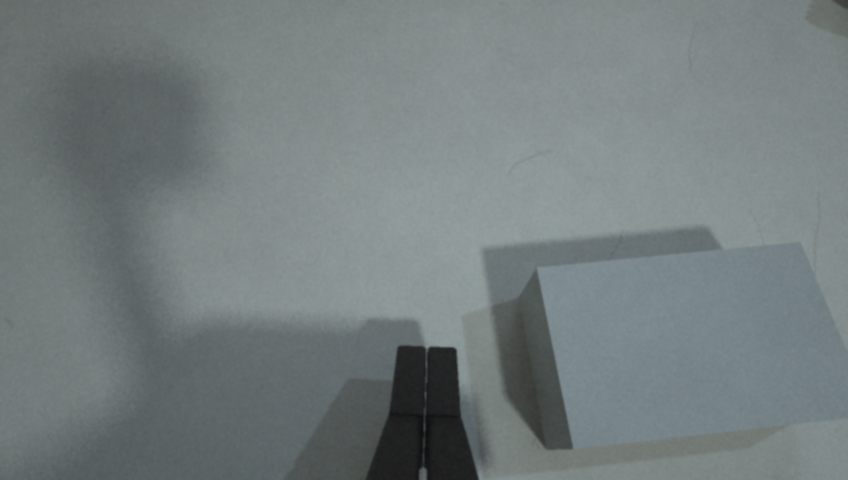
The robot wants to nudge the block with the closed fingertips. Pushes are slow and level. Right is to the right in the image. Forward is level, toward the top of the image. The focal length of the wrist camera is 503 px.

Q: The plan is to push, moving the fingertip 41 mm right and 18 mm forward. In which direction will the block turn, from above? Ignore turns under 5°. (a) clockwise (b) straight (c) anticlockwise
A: a

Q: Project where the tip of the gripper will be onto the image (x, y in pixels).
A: (564, 311)

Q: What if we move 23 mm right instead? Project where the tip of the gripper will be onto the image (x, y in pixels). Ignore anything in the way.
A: (507, 371)

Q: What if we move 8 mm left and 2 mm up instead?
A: (398, 370)

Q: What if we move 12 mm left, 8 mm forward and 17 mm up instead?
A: (381, 328)

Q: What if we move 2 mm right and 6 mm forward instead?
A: (431, 349)

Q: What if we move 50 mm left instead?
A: (251, 371)

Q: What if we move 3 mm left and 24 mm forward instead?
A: (417, 290)
